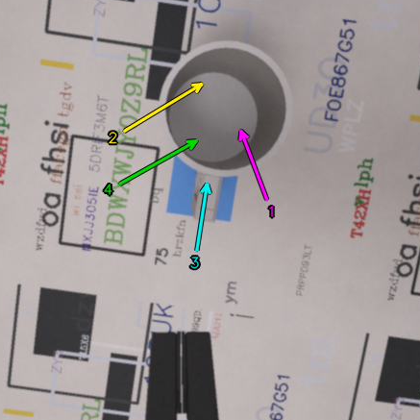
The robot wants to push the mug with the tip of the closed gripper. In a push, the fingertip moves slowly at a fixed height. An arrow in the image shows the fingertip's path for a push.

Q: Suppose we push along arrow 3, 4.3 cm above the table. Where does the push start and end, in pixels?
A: From [196, 249] to [207, 184]

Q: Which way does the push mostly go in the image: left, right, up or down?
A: up

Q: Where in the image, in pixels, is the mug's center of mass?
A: [215, 125]

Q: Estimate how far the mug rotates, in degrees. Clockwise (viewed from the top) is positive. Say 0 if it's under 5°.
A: 0
